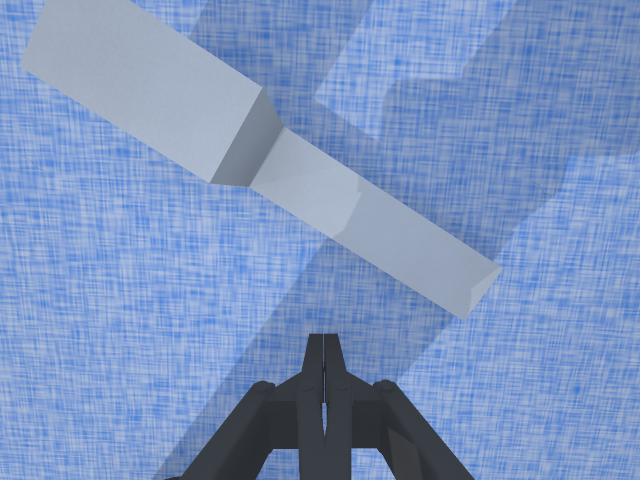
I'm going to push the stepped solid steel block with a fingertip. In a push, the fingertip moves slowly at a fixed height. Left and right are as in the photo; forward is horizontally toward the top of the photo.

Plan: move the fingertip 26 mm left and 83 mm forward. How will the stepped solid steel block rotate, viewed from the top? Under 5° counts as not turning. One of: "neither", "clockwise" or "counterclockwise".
counterclockwise
